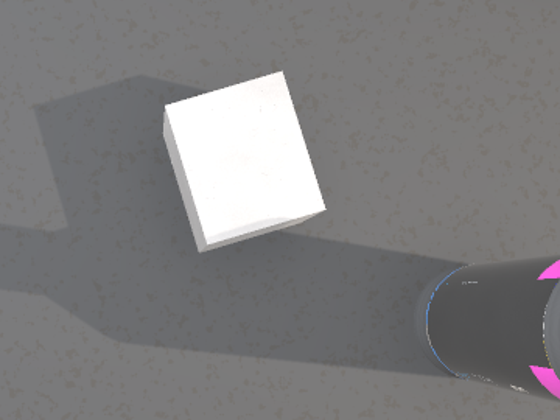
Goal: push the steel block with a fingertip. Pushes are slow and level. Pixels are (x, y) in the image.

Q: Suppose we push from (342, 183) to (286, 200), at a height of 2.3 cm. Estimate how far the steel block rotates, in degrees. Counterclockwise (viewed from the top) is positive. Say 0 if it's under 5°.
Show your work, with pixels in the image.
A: In the image, it goes mostly left.
The center of mass is at (237, 168).
The push's line passes below the center of mass.
Pushing left, below the center of mass, turns it clockwise.
Answer: -16
